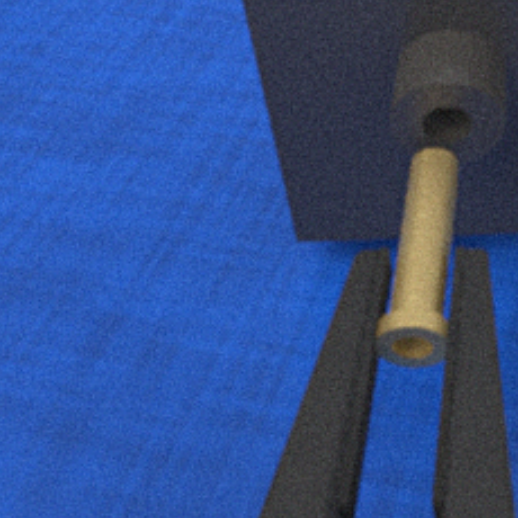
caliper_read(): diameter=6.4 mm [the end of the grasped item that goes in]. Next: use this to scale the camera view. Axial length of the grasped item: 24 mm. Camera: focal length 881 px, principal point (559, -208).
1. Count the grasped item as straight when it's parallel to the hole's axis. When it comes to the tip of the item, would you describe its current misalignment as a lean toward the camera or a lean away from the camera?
Toward
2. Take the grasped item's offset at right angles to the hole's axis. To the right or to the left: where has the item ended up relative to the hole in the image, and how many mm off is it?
To the left, 1 mm
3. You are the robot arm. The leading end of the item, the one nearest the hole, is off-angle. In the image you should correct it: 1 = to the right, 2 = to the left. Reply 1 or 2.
2
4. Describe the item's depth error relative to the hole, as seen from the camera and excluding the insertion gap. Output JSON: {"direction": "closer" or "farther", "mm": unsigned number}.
{"direction": "farther", "mm": 6}
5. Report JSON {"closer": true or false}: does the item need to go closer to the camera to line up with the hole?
{"closer": true}
